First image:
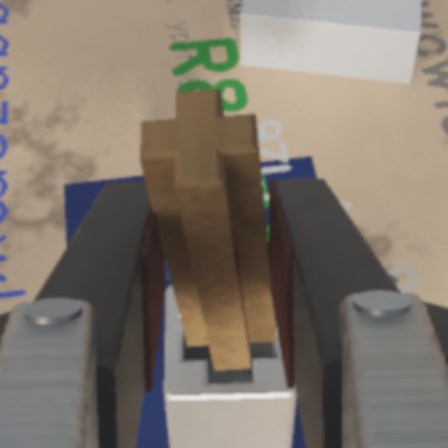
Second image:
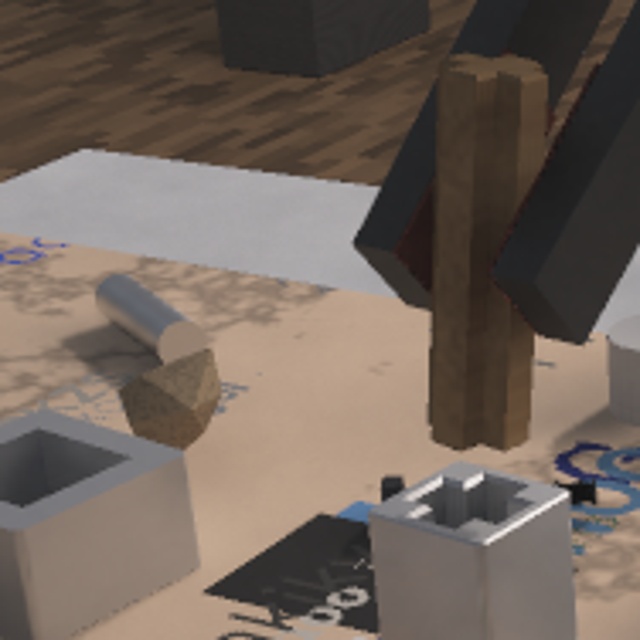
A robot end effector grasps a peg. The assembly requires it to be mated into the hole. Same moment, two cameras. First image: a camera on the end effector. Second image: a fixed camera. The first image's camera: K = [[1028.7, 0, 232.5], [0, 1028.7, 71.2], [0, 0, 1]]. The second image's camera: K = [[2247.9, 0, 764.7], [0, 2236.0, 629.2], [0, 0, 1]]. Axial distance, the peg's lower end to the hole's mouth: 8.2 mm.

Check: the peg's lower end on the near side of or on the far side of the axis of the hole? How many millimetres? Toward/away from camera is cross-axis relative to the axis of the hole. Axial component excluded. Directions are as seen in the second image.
Far side, 2.6 mm
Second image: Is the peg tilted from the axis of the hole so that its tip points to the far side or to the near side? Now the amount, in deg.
0°
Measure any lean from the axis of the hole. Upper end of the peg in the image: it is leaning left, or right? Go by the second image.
right
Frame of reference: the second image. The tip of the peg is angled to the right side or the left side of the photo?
It is angled to the left side.
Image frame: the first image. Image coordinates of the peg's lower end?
(231, 328)
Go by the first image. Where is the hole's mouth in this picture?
(229, 336)
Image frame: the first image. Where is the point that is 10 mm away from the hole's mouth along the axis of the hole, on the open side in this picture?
(229, 303)
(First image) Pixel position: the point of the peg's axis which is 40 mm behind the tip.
(206, 182)
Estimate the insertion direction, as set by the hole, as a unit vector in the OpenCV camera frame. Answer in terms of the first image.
[0.00, 0.69, 0.72]
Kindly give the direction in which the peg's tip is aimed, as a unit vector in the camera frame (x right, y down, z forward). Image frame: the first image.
[0.07, 0.63, 0.78]
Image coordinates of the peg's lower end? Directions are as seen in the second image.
(478, 435)
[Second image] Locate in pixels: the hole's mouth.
(469, 500)
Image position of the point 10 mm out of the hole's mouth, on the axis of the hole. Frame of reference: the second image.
(463, 431)
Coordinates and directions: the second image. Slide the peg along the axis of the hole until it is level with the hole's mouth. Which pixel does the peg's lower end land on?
(482, 491)
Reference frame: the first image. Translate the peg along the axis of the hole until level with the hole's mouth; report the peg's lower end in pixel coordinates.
(231, 355)
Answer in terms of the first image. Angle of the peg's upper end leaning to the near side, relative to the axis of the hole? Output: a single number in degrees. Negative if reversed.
+5
